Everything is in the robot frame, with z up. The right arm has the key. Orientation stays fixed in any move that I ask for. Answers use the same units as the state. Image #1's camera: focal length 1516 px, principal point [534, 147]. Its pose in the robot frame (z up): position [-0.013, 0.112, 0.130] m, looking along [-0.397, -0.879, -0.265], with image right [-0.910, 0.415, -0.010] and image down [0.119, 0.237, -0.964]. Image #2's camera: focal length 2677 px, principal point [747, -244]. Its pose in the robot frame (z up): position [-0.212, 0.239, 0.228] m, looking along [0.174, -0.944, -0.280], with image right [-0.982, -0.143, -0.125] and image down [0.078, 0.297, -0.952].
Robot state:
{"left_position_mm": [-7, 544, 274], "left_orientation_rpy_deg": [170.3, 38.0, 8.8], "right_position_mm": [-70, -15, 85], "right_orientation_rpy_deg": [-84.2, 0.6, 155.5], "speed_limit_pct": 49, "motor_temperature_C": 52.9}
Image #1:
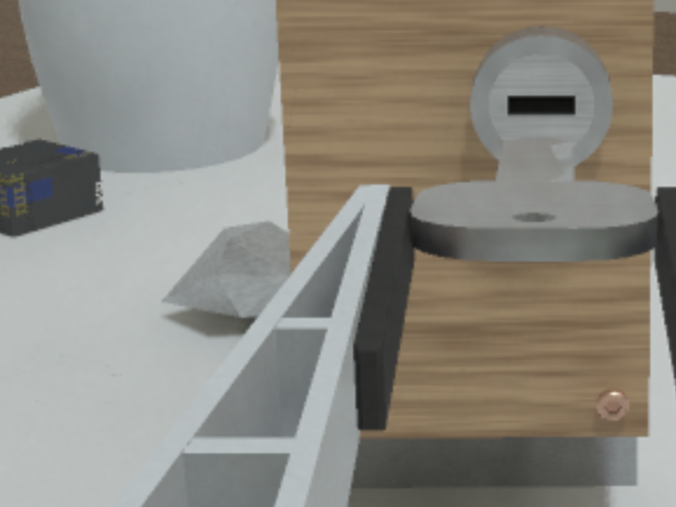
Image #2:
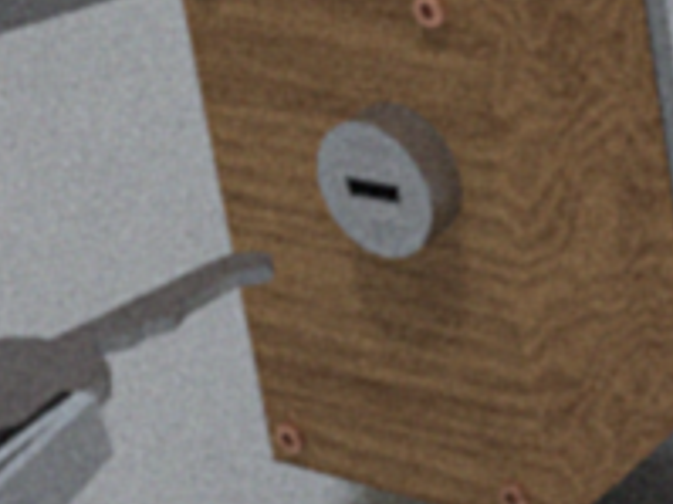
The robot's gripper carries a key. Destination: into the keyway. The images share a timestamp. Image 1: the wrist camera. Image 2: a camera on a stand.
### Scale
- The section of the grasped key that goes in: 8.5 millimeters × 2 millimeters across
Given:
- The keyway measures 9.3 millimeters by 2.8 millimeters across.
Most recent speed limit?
49%
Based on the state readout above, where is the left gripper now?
[-7, 544, 274]
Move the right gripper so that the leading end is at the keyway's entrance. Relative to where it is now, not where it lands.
[-9, -19, 0]
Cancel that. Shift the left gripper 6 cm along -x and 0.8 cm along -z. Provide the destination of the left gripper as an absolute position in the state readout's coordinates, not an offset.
[-67, 544, 266]
